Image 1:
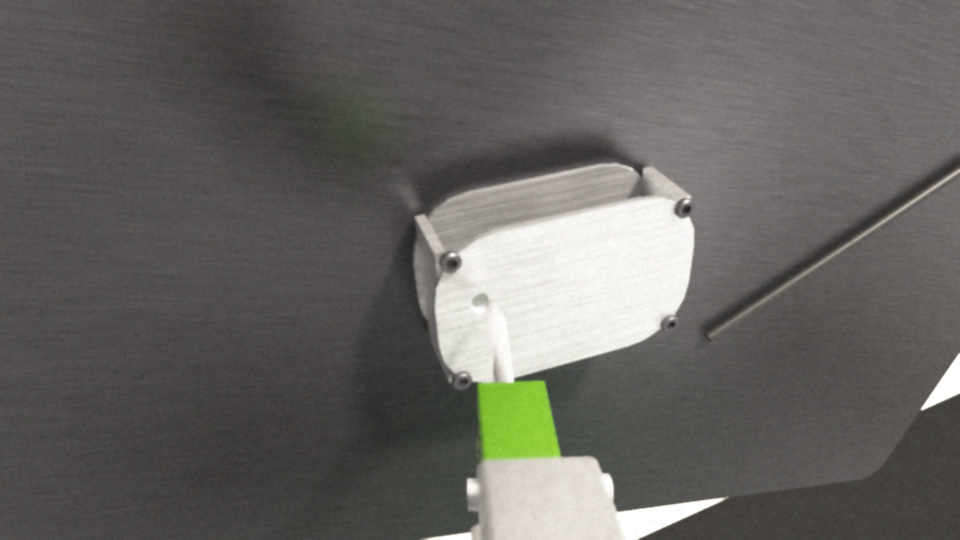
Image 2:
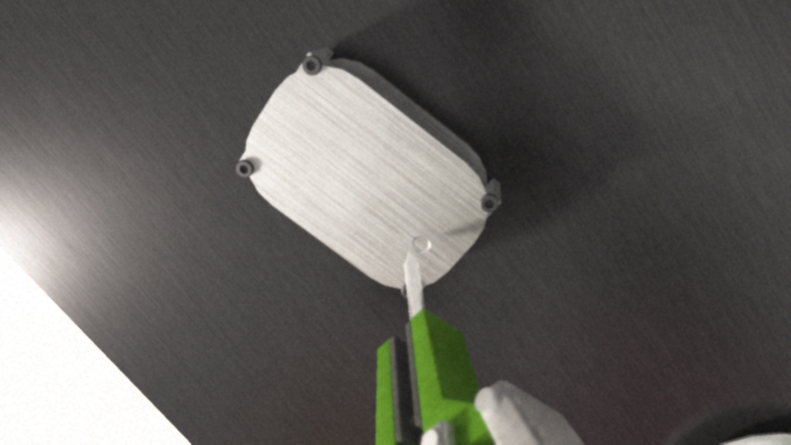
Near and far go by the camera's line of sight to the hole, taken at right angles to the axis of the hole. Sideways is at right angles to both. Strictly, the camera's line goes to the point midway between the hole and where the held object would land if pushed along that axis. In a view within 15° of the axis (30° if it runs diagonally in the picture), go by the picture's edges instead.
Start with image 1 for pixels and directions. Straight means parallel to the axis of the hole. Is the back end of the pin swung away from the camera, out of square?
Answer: No

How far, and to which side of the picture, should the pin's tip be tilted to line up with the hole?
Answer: 13.8° to the left

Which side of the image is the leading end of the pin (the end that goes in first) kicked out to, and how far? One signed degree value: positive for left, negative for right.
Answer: -13.8°

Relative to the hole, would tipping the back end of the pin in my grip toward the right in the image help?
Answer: Yes

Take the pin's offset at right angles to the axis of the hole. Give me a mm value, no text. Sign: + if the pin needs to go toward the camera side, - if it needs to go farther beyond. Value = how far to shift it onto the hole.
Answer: -1.5

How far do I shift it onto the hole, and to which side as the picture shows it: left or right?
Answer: 2.8 mm to the left

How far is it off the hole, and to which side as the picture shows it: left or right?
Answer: 2.8 mm to the right

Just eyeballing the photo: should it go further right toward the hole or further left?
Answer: It should go further left.
